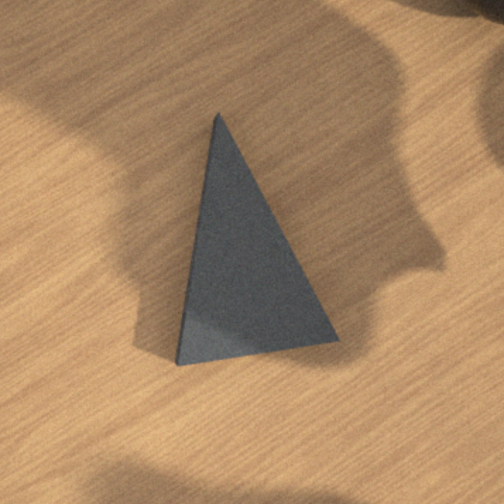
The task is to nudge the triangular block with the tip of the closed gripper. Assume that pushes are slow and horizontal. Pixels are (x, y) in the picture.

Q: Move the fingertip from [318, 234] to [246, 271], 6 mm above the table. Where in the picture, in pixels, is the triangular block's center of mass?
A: [242, 272]

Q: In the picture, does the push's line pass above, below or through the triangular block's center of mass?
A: Through it

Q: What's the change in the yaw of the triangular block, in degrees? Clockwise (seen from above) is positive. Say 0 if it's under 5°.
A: 0
